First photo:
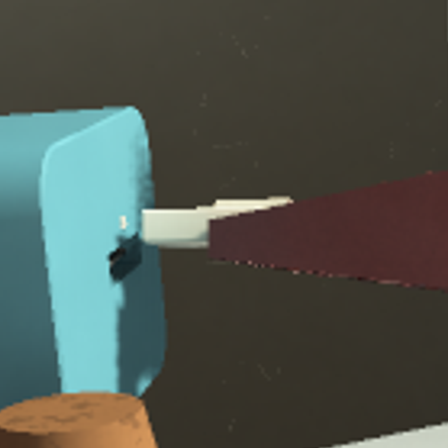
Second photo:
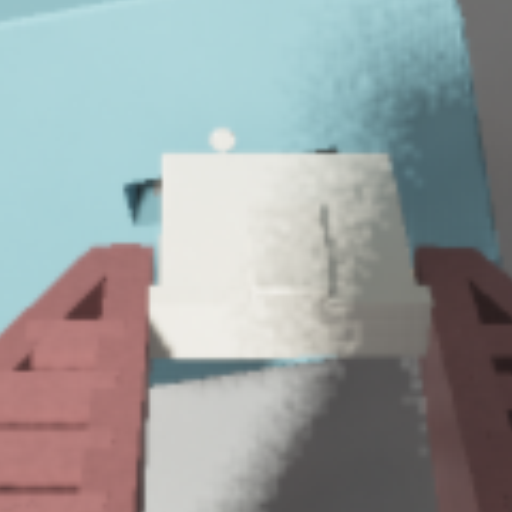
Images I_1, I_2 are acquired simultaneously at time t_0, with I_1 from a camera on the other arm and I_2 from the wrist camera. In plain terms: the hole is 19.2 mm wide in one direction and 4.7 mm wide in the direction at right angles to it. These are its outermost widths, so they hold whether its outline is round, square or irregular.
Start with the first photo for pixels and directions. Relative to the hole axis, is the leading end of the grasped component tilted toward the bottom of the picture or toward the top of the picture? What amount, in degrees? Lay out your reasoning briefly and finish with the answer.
Leading end at (155, 229)
10 mm back along its center line: (224, 228)
If it were straight, that would be at (223, 226)
The difference has a component of 2.0 px toward the bottom of the picture
At about 7.12 px/mm, that's 2.0 / 7.12 = 0.3 mm
Its tail end leans asin(0.3 / 10) = 2° that way, so its leading end points toward the top of the picture
Answer: 2 deg up

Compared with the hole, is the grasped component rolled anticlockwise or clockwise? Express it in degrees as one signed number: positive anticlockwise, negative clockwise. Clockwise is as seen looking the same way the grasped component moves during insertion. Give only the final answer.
-12

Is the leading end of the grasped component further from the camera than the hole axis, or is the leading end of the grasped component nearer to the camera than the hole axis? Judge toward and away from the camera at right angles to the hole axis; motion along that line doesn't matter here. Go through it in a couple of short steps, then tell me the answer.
The first photo: leading end at (155, 229), hole at (125, 258)
The second photo: leading end at (275, 173), hole at (234, 187)
Let g be the gap along the axis, d the offset away from the first photo's camera, and s the offset downward in the first photo
s ≈ -3.9 mm
In the first photo it looks 4.5 mm out along the axis: 0.97 g + 0.24 d = 4.5
In the second photo it looks 3.5 mm across the axis (right is positive): 1.0 d + 0.03 s = 3.5
Solving: g = 3.7 mm, d = 3.6 mm
Answer: Further

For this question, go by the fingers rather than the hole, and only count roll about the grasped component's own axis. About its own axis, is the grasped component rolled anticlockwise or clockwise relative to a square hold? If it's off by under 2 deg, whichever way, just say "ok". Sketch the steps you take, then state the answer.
Across its leading end, its midline runs from (155, 213) to (155, 245)
Square in the fingers, that would run from (155, 213) to (155, 245)
So it's rolled about 0°
Answer: ok
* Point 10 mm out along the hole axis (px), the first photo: (194, 255)
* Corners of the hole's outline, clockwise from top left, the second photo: (121, 184), (338, 146), (347, 191), (134, 228)
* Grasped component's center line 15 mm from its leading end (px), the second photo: (285, 285)
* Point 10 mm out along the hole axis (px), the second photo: (235, 255)
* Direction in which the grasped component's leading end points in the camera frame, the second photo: [-0.03, -0.47, 0.88]
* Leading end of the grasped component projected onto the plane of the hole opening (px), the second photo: (274, 149)
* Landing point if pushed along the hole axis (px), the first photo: (130, 231)
